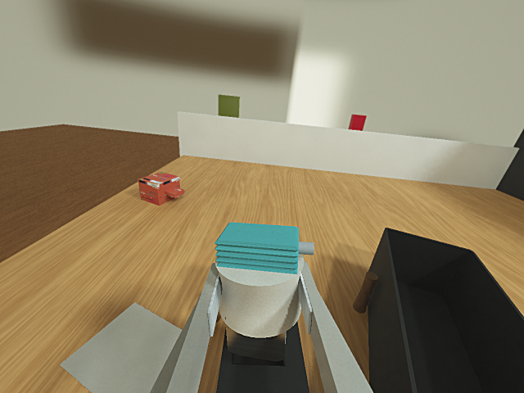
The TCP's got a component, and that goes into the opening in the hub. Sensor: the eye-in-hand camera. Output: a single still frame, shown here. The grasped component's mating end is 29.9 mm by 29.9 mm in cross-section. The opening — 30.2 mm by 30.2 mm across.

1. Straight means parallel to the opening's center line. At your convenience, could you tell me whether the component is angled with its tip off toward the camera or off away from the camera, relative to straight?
Toward

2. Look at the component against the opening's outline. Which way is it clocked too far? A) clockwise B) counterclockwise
A

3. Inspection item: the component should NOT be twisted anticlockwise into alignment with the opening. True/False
False

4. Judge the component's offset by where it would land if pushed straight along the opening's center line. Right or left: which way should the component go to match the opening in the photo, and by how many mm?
Left, 1.5 mm

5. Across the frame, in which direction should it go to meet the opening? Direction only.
left

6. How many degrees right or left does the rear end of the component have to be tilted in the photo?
6.6° right.

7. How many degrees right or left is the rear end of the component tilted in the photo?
6.6° left.

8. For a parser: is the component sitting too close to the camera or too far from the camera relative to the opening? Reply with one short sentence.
It is too close to the camera.

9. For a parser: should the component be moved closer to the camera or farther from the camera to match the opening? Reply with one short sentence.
It should be moved farther from the camera.

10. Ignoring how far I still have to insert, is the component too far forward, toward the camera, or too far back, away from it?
It's too far forward.

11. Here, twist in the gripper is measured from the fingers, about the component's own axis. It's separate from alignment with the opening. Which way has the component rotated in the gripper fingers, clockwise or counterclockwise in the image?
Clockwise

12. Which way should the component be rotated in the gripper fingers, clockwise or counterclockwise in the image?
Counterclockwise
